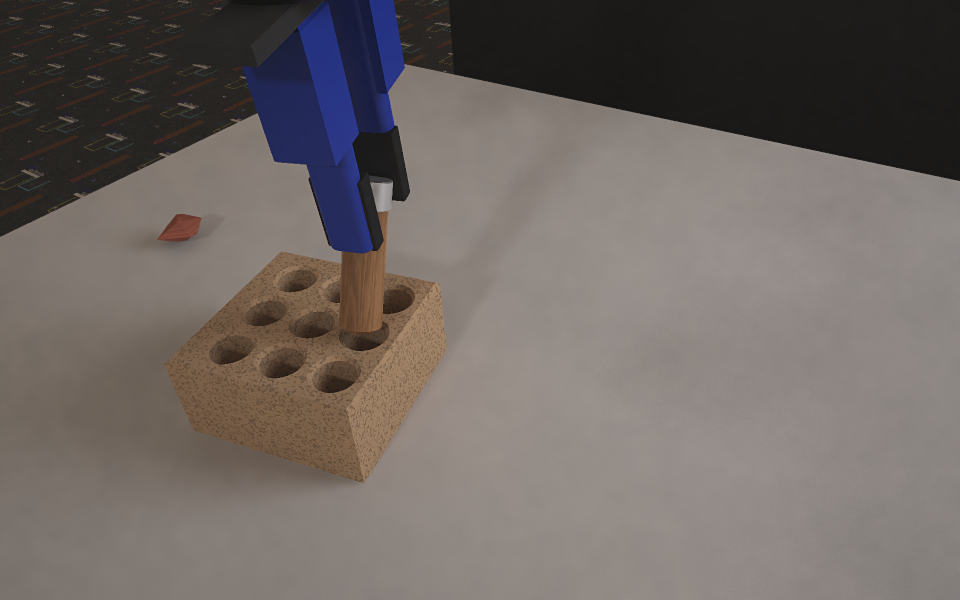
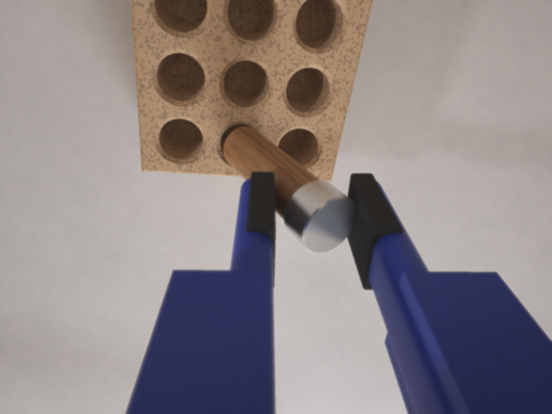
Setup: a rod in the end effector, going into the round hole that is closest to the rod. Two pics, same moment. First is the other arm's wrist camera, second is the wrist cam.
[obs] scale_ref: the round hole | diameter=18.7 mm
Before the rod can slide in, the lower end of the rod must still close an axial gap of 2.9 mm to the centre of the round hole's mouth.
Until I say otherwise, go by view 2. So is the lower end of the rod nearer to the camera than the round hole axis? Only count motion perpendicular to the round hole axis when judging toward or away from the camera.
Yes

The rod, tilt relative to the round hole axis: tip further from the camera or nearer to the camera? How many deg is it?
5° nearer

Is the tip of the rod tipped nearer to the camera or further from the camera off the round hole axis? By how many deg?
5° nearer
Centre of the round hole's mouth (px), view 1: [364, 333]
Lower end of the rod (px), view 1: [360, 328]
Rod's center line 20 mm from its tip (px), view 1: [362, 284]
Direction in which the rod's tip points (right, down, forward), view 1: [-0.10, 0.95, 0.30]
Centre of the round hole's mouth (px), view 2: [241, 145]
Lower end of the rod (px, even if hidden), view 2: [241, 145]
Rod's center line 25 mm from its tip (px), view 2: [269, 170]
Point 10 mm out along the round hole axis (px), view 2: [242, 154]
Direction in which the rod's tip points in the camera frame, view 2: [-0.49, -0.50, 0.71]
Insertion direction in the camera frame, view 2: [-0.13, -0.53, 0.84]
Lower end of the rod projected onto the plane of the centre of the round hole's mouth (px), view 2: [241, 142]
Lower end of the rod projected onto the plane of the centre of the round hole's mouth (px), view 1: [361, 333]

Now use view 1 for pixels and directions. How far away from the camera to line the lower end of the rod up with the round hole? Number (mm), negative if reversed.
-1
